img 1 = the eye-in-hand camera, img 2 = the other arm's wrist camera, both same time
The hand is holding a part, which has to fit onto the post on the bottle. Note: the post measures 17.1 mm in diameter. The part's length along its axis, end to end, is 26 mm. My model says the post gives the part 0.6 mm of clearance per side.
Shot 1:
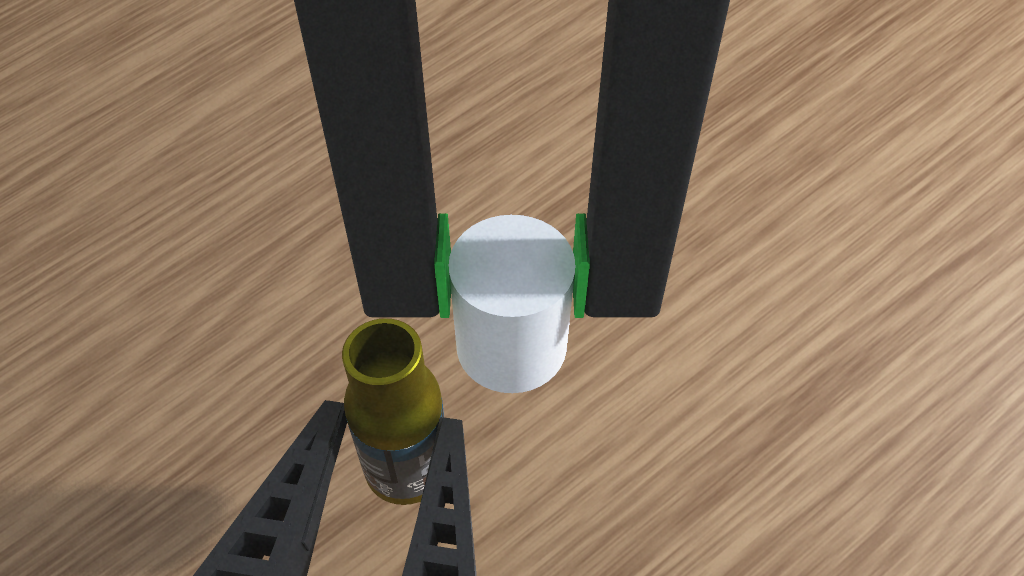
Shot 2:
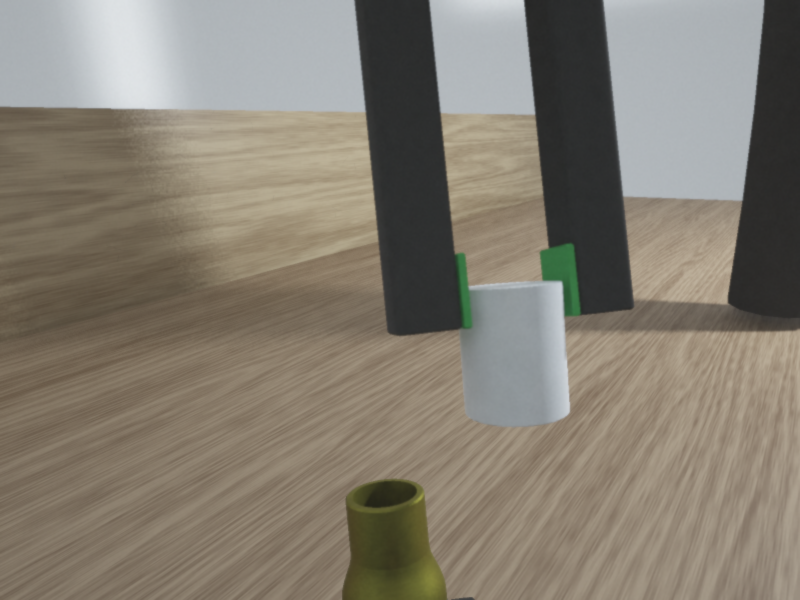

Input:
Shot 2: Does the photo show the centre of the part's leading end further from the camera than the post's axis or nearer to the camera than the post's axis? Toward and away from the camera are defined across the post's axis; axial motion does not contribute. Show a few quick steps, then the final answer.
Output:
Shot 2: leading end at [516, 411], post at [384, 493]
Shot 1: leading end at [511, 344], post at [381, 349]
Let g be the gap along the axis, d the offset away from shot 2's camera, and s the offset to the right in shot 2
s ≈ 29.2 mm
In shot 2 it looks 12.8 mm out along the axis: 0.93 g + 0.37 d - 0.05 s = 12.8
In shot 1 it looks 24.2 mm across the axis (right is positive): 0.53 d + 0.85 s = 24.2
Solving: g = 15.8 mm, d = -1.2 mm
Final answer: nearer

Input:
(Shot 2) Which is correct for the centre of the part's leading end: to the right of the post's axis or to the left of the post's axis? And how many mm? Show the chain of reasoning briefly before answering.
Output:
Leading end at [516, 411], post at [384, 493]
Gap along the axis ≈ 15.9 mm
Pushed straight on, it lands at [523, 486]
Its miss has a component of 138.3 px to the right
Scale that way ≈ 4.73 px/mm
Offset = 138.3 / 4.73 = 29.2 mm
Final answer: 29.2 mm right

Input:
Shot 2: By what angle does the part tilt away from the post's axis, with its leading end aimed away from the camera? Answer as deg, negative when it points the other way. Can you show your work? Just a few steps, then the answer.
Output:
Leading end at [516, 411]
20 mm back along its center line: [509, 315]
If it were straight, that would be at [507, 315]
The difference has a component of 0.7 px nearer to the camera
At about 0.77 px/mm, that's 0.7 / 0.77 = 0.9 mm
Its back end leans asin(0.9 / 20) = 3° that way, so its leading end points further from the camera
Final answer: 3
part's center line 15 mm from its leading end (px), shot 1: [511, 301]
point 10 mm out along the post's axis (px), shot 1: [375, 322]
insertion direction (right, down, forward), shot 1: [0.00, 0.61, 0.79]
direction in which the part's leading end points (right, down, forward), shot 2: [0.08, 0.99, 0.07]
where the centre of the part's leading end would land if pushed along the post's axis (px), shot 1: [511, 387]

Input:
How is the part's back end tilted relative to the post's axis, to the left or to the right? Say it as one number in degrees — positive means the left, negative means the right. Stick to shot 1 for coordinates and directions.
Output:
0
